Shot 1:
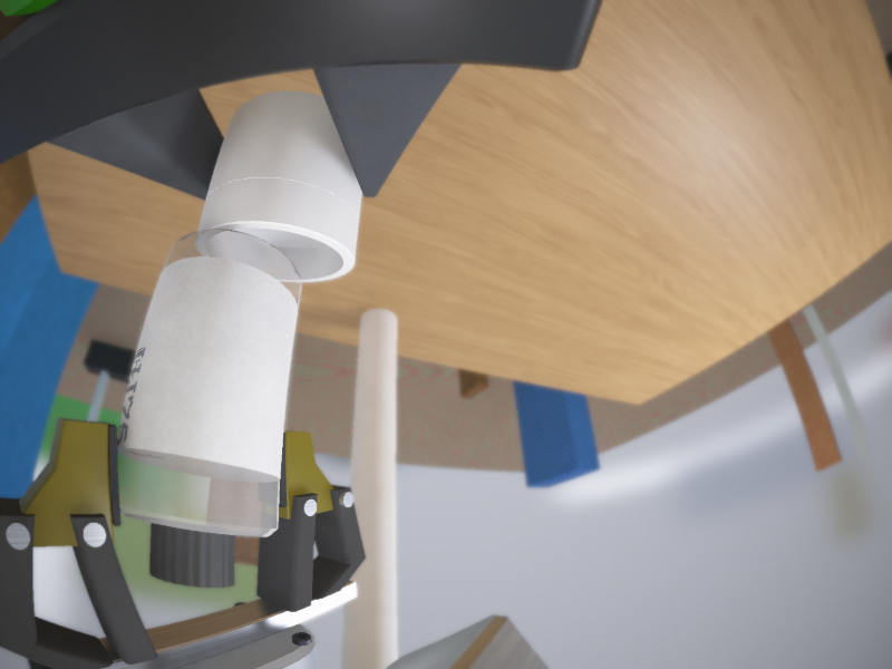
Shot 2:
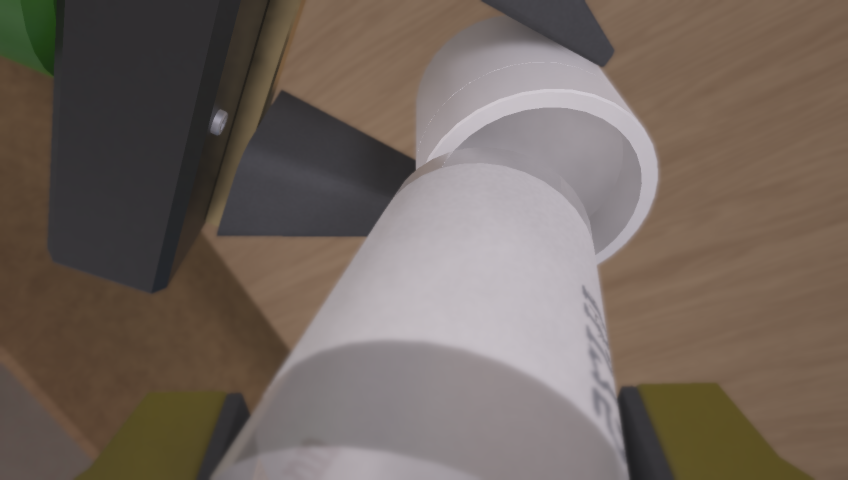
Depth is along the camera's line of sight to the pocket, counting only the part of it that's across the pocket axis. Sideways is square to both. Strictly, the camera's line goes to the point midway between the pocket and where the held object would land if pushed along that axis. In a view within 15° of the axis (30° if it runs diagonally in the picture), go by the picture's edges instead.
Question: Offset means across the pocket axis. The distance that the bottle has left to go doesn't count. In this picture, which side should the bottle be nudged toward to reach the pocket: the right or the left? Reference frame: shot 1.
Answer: It should be nudged toward the right.

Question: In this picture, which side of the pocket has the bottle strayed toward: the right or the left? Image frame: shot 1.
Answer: It has strayed toward the left.

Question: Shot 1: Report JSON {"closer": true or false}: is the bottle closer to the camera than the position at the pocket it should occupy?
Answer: {"closer": true}

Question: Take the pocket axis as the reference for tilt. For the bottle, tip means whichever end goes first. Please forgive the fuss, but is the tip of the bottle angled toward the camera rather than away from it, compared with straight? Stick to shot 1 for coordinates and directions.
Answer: No

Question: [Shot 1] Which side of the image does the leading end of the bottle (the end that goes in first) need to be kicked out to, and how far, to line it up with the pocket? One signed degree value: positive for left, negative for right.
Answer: 4.9°

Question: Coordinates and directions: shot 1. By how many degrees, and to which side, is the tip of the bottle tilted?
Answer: 4.9° to the right

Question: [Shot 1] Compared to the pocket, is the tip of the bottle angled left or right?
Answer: Right.
